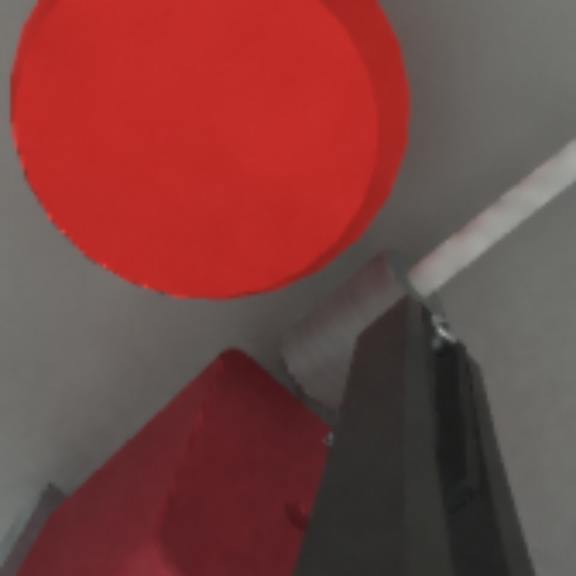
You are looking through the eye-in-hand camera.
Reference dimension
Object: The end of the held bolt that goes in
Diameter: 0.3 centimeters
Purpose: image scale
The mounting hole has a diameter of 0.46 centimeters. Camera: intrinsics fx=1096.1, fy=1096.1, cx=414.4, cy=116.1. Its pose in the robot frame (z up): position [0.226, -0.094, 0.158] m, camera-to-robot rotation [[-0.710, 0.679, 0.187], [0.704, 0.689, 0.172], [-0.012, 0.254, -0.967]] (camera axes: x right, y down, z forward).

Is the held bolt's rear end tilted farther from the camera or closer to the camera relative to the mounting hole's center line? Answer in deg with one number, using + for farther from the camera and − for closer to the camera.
0
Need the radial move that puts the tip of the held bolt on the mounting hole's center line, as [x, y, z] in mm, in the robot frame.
[0.0, 3.6, 1.1]
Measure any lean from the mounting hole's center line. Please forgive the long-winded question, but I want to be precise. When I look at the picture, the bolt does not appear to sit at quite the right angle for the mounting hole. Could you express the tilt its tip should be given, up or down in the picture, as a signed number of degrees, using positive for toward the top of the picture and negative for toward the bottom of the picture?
+4°
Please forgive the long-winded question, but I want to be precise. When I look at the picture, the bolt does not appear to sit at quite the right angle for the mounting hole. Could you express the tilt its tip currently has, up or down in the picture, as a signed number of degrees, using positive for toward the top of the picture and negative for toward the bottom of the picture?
-4°
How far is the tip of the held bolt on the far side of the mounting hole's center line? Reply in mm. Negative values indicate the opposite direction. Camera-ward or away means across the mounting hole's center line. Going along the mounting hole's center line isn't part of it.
-0.2
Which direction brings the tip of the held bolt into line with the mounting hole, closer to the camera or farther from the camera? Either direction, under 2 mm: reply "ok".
ok
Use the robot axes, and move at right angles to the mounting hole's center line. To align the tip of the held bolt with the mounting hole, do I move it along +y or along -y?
+y
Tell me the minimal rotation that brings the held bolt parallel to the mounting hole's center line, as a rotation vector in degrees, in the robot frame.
[0, 1, -4]
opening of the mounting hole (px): [297, 515]
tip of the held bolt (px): [332, 446]
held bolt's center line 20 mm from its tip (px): [431, 342]
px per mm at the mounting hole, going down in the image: 7.6
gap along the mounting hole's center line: 10.3 mm
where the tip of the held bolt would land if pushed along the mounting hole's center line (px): [279, 493]
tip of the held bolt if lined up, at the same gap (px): [350, 467]
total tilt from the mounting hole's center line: 4 degrees
